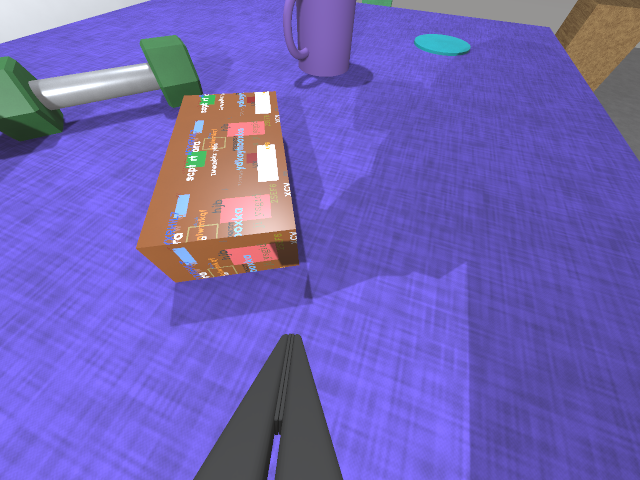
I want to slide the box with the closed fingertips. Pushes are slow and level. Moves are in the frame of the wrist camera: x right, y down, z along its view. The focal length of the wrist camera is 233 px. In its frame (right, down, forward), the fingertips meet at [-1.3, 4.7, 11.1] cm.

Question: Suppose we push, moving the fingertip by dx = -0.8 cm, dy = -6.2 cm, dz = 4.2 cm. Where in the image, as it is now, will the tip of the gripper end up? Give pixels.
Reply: [286, 216]

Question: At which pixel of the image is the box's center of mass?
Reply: [234, 169]

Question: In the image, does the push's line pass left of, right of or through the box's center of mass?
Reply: Right of it

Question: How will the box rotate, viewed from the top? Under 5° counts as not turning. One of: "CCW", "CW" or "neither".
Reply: CCW
